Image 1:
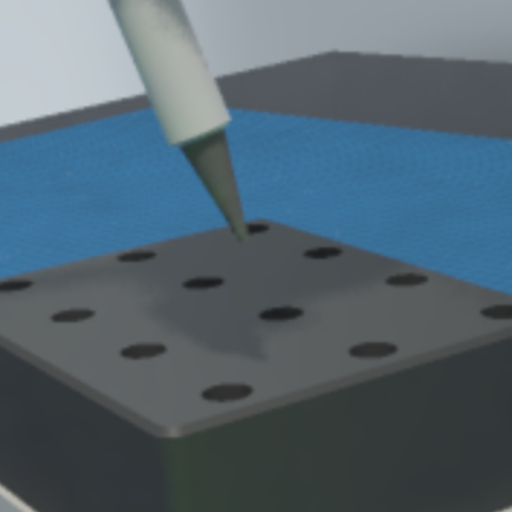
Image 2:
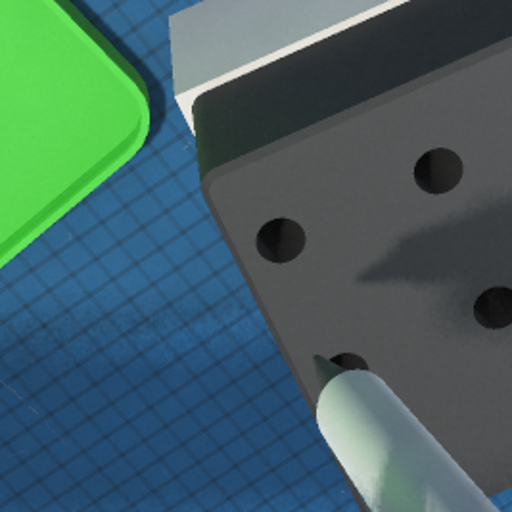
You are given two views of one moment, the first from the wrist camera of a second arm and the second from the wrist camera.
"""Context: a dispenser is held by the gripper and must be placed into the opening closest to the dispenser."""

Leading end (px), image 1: (244, 240)
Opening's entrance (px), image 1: (227, 392)
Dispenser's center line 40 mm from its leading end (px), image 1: (166, 54)
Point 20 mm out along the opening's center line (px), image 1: (218, 301)
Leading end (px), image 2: (316, 359)
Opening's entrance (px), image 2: (280, 240)
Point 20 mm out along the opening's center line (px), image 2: (294, 293)
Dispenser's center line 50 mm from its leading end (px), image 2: (412, 485)
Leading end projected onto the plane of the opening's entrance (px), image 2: (292, 268)
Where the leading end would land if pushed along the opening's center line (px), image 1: (257, 384)
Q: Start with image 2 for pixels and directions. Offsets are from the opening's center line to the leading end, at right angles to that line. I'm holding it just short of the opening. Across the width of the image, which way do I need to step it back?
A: To the left.
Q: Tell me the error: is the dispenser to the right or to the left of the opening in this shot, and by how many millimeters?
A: To the right, 1.1 millimeters
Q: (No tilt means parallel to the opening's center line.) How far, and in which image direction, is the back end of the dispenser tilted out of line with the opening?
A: 10° to the right
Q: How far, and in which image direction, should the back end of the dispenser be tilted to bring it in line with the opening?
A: 10° to the left
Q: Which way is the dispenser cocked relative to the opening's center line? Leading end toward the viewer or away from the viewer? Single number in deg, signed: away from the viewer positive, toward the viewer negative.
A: 15
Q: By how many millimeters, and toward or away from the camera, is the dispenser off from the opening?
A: 7.3 mm away from the camera.
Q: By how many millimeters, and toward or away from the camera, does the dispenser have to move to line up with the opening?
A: 7.3 mm toward the camera.
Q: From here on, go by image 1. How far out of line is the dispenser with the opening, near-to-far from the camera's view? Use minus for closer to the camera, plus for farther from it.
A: +3.4 mm
